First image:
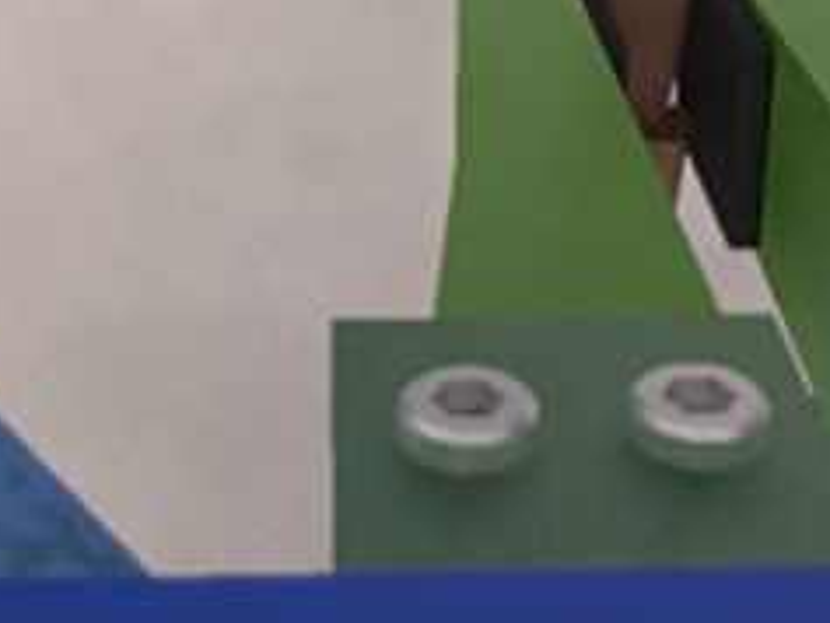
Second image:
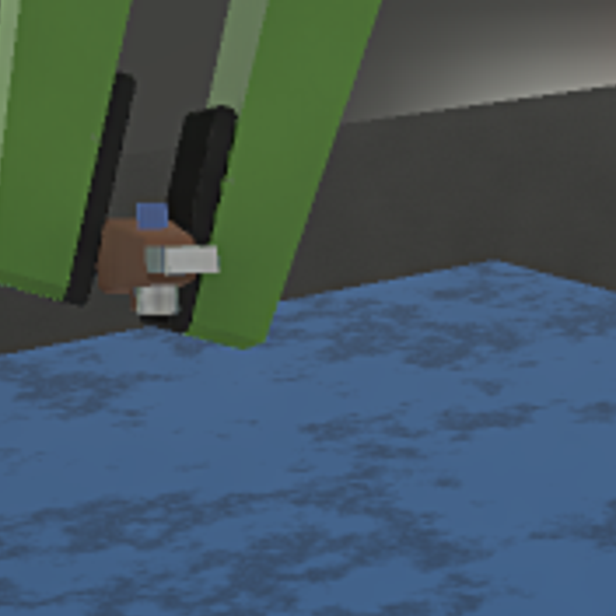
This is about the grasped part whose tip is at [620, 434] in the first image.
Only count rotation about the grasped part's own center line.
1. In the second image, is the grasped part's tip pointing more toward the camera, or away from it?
toward

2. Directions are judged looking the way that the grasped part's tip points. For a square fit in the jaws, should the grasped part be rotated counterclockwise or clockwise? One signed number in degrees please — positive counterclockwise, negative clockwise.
17

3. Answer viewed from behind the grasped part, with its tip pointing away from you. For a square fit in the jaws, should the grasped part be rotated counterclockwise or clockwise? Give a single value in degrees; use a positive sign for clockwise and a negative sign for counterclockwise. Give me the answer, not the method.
-17
